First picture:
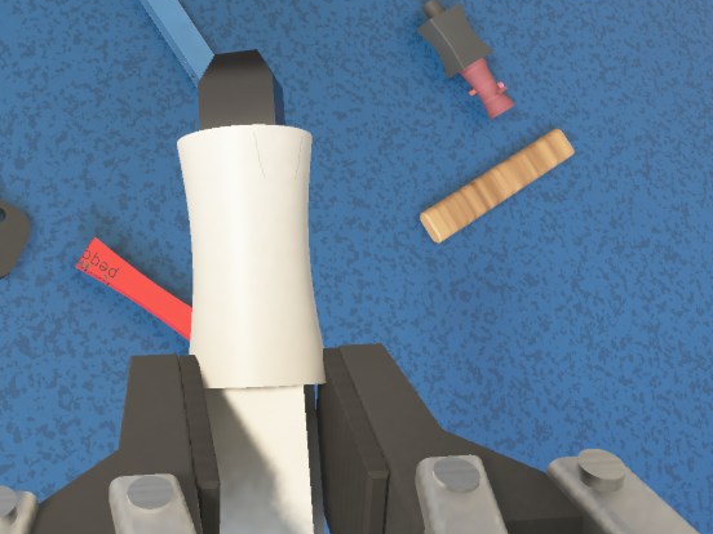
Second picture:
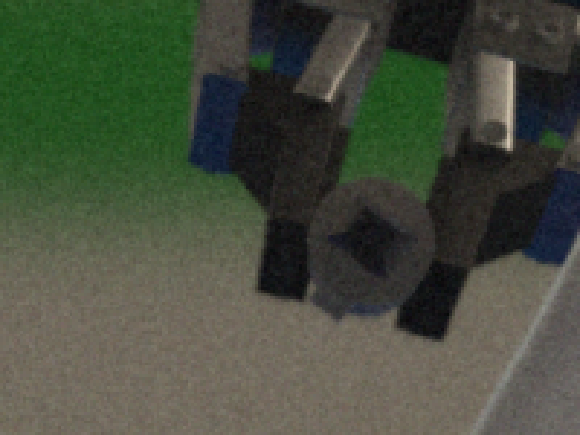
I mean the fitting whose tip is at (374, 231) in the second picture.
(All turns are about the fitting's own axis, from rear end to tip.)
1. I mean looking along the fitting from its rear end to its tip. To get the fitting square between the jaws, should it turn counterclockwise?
no
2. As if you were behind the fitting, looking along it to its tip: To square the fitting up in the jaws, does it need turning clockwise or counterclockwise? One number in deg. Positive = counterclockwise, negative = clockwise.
-21
